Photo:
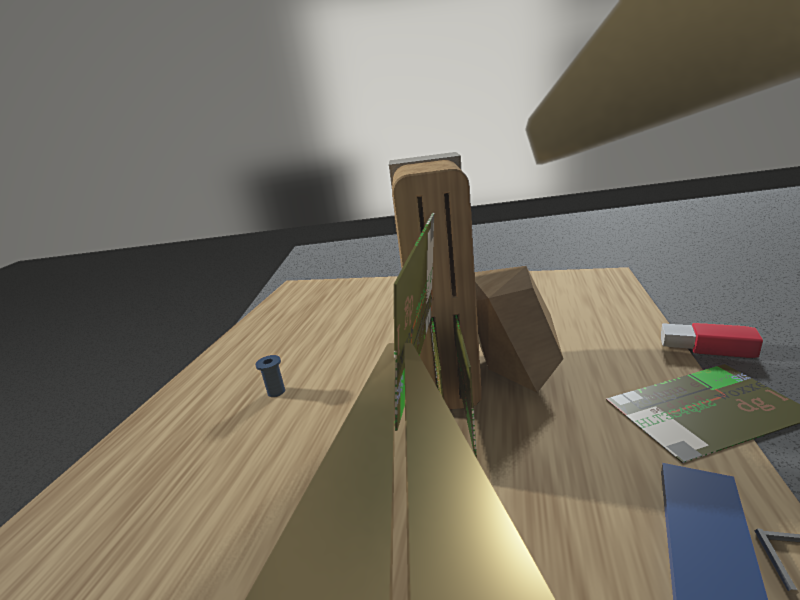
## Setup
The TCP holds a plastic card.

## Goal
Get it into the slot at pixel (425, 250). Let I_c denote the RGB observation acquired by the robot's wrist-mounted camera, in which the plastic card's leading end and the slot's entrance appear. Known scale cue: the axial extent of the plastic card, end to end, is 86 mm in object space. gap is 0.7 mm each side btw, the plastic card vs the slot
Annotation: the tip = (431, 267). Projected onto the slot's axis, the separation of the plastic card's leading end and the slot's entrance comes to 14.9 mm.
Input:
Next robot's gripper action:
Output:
Tilt the plastic card's rear end 11.3° right, pivoting on its tip. Roll it 7.0° counterclockwise, as seen from its rear end. Shift the plastic card 1.7 mm left and 4.5 mm to the near side. Then push it straight in.
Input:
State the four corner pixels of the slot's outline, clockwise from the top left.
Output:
(417, 197), (421, 196), (432, 299), (427, 299)
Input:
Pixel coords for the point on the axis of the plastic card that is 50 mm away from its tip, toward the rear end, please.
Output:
(414, 313)
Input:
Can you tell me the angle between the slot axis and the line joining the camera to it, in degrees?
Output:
17.6°
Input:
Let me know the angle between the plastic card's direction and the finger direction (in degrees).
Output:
11.4°
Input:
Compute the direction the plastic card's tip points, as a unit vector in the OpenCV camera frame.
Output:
[0.20, -0.41, 0.89]
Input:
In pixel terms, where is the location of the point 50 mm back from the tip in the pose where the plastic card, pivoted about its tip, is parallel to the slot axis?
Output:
(440, 311)
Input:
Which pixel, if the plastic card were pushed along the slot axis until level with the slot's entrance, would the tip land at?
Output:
(429, 258)
